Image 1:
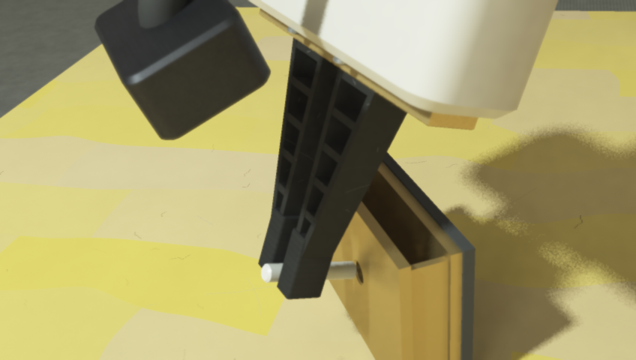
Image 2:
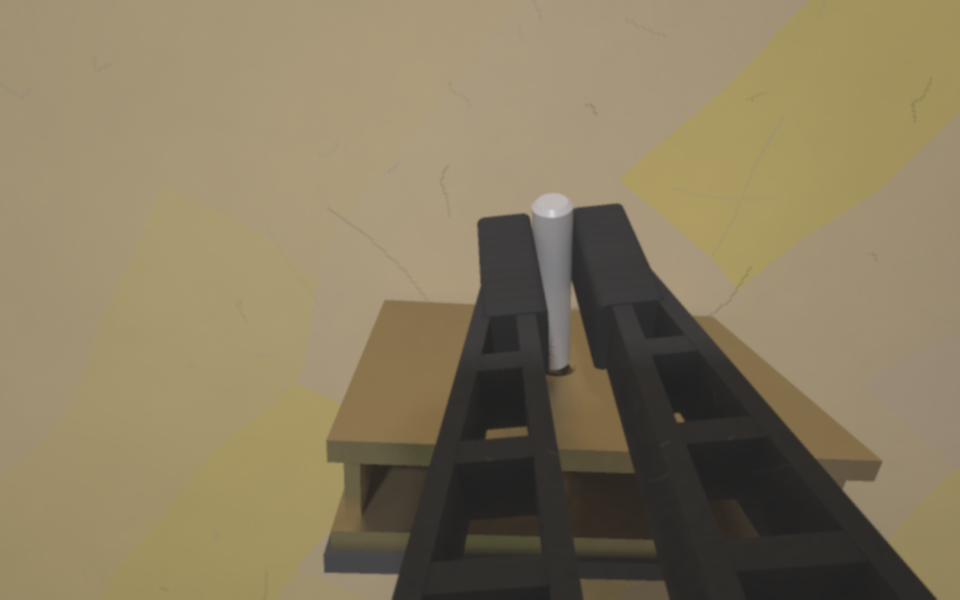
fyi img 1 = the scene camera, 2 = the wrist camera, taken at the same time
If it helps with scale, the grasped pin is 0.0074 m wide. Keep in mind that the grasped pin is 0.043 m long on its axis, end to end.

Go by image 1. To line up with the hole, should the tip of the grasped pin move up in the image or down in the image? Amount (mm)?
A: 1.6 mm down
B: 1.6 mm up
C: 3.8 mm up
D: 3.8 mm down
A
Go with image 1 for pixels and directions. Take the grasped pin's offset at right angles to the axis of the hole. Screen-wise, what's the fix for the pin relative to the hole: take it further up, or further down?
Take it further down on the screen.
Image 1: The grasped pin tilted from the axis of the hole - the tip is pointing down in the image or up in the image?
down
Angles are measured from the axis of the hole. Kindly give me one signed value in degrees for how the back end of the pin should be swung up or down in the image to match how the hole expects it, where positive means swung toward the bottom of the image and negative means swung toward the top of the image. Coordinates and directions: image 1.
+10.3°
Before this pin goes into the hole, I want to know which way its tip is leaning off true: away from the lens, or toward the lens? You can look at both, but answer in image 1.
Away from the lens
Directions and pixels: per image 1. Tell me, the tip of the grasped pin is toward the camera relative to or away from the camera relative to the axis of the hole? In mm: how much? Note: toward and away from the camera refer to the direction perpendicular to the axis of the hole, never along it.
toward, 1.6 mm
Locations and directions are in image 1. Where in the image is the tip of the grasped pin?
(353, 270)
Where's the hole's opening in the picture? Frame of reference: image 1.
(358, 272)
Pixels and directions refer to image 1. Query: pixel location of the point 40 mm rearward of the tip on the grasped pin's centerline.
(270, 273)
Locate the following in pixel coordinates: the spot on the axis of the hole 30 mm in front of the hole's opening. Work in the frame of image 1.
(290, 290)
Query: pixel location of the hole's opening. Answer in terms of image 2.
(552, 364)
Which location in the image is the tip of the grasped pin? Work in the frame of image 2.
(553, 359)
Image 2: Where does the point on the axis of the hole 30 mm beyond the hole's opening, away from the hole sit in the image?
(568, 241)
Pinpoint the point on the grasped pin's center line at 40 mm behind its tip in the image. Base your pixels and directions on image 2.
(552, 214)
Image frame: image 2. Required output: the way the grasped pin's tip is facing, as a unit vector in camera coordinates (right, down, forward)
[0.10, 0.74, 0.67]
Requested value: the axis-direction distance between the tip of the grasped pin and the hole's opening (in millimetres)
2.4 mm
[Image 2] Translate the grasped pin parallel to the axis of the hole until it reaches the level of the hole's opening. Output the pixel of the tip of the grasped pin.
(552, 368)
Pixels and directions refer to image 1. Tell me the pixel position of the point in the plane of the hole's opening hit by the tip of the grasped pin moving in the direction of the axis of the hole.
(358, 268)
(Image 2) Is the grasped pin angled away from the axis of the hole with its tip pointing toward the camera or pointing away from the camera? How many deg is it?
away, 23.2 degrees
